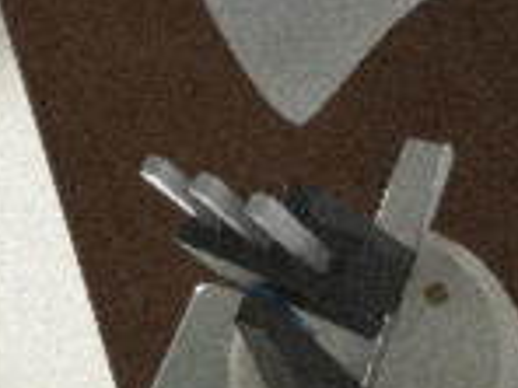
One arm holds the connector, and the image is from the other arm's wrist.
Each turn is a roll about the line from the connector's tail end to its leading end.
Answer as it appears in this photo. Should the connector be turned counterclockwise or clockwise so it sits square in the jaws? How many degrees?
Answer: Counterclockwise, 9°
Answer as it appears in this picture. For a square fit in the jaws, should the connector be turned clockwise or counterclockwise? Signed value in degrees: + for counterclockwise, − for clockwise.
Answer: +9
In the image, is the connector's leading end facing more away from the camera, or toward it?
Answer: Toward
